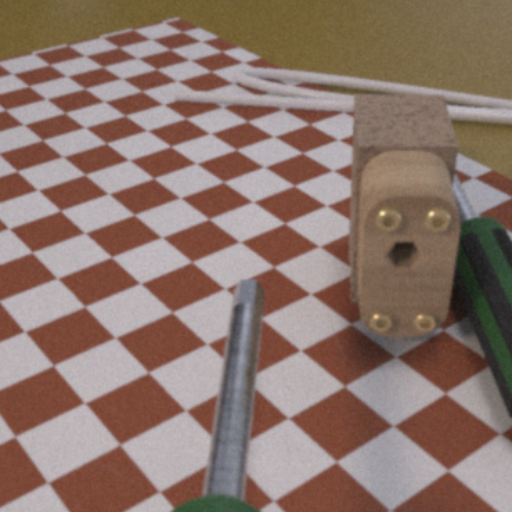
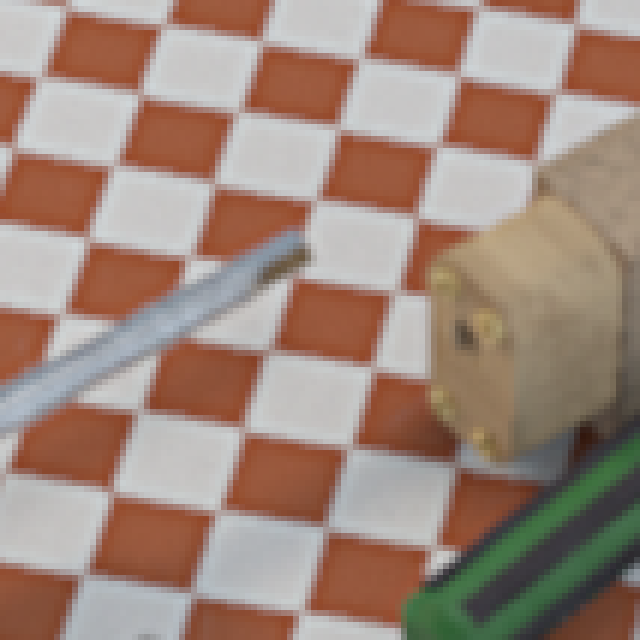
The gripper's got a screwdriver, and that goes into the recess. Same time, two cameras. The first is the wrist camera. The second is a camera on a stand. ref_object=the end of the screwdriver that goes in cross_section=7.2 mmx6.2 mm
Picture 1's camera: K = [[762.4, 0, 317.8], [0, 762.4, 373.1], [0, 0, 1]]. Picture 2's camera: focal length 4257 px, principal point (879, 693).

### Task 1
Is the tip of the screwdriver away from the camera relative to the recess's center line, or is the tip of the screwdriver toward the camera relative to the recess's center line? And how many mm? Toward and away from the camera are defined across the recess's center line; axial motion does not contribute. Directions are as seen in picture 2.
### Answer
26 mm away
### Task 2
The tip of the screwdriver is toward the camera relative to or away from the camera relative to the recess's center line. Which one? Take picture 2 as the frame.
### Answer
Away
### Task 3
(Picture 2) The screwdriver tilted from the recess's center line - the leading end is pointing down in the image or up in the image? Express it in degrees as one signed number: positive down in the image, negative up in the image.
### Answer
0.0
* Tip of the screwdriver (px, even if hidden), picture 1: (249, 289)
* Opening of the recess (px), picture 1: (404, 256)
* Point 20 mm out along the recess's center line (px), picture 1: (411, 308)
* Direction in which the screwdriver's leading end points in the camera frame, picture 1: [0.01, -0.67, 0.74]
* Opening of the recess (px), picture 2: (466, 342)
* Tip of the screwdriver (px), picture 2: (302, 247)
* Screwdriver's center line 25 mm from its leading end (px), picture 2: (176, 316)
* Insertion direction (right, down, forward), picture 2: [0.74, -0.49, 0.46]
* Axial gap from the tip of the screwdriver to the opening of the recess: 5 mm
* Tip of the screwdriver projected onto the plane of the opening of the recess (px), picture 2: (325, 234)
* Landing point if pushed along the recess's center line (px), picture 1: (251, 277)
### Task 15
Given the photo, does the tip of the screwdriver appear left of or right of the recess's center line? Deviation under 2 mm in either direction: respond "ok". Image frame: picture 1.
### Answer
Left
